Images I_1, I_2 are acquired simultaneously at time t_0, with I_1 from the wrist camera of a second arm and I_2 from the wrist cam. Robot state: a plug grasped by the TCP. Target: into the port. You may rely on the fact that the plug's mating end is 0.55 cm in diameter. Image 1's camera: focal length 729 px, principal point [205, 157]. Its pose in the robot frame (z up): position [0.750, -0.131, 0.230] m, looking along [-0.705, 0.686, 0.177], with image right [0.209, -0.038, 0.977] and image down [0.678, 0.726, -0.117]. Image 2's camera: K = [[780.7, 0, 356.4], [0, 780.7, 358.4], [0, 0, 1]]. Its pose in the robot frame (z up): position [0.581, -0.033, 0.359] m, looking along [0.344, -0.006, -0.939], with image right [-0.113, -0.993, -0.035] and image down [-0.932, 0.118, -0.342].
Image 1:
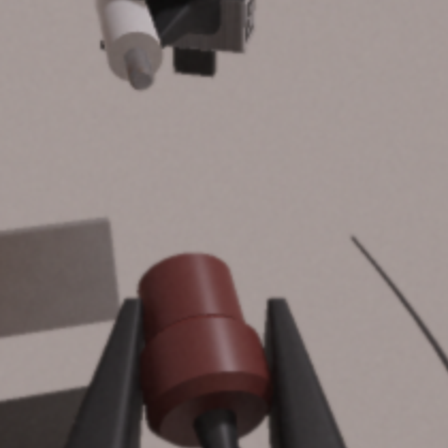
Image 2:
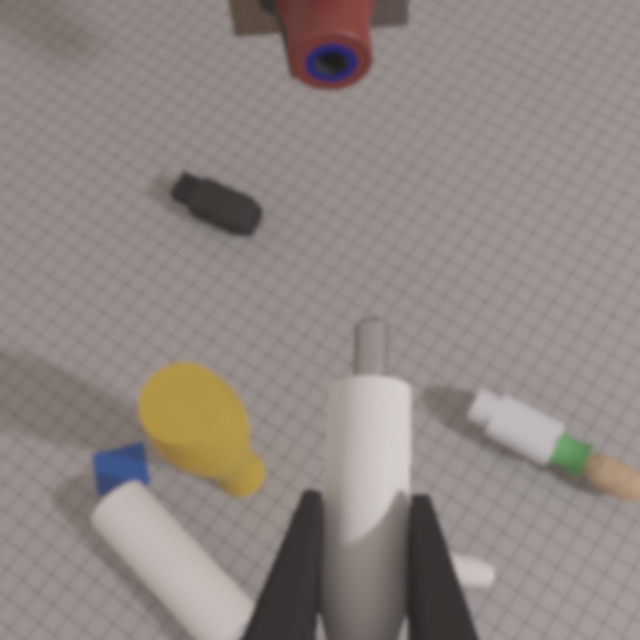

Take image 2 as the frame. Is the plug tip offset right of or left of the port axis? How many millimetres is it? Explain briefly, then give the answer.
Tip at [372, 322], port at [331, 63]
Gap along the axis ≈ 51.7 mm
Pushed straight in, it lands at [348, 61]
Its miss has a component of 17.1 px right
Scale that way ≈ 5.53 px/mm
Offset = 17.1 / 5.53 = 3.1 mm
Final answer: 3.1 mm right
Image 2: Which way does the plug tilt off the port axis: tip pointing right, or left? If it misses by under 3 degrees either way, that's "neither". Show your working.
Tip at [372, 322]
30 mm back along its center line: [365, 514]
If it were straight, that would be at [390, 513]
The difference has a component of 24.3 px left
At about 6.97 px/mm, that's 24.3 / 6.97 = 3.5 mm
Its tail end leans asin(3.5 / 30) = 7° that way, so its tip points right
Final answer: right
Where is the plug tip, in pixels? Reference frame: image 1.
[142, 80]
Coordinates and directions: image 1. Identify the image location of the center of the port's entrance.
[184, 283]
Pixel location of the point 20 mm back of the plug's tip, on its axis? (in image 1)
[130, 39]
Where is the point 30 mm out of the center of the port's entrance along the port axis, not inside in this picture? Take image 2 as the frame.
[343, 205]
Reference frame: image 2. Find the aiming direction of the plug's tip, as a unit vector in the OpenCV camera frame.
[0.04, -0.94, 0.34]
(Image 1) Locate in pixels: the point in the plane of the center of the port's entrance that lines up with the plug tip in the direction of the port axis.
[184, 270]
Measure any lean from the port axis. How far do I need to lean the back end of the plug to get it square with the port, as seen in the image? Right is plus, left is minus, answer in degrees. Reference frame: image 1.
2°
